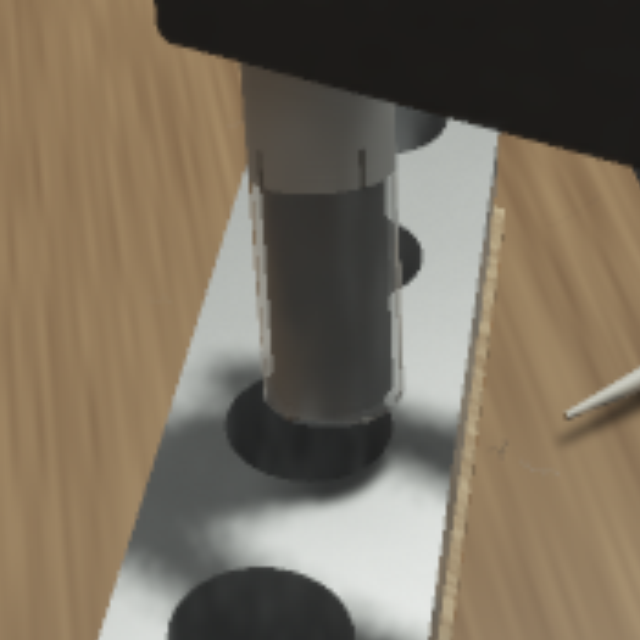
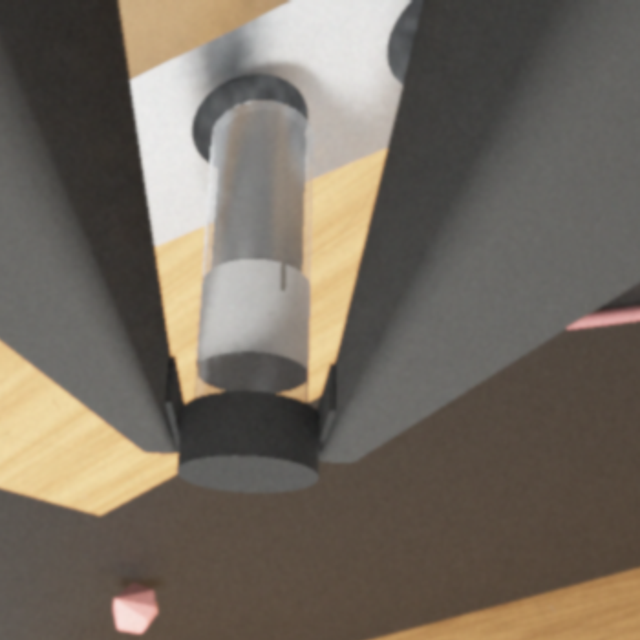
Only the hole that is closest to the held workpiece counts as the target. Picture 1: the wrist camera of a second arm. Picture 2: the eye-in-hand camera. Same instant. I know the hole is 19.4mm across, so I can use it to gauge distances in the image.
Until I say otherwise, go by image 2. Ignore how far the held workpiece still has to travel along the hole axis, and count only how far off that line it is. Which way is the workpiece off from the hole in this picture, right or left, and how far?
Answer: Right, 2 mm

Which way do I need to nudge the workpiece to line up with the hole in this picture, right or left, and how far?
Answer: Left, 2 mm

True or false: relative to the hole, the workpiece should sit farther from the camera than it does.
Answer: True

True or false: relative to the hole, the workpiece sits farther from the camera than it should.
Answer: False

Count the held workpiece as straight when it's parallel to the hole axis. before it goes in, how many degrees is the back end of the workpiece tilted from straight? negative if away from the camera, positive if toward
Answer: -8°

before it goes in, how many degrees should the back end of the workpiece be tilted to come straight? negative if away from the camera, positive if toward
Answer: +8°
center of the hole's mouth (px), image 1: (308, 424)
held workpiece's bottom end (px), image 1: (334, 399)
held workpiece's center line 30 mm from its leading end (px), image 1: (320, 142)
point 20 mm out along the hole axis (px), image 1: (309, 287)
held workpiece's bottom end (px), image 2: (263, 132)
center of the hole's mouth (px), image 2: (250, 126)
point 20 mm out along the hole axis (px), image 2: (272, 215)
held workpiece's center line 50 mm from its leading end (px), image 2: (248, 440)
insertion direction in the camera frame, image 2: [-0.16, -0.86, 0.49]
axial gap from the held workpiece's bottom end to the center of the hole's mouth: 6 mm
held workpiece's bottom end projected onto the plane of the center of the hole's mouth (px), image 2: (256, 106)
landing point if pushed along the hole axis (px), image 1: (333, 440)
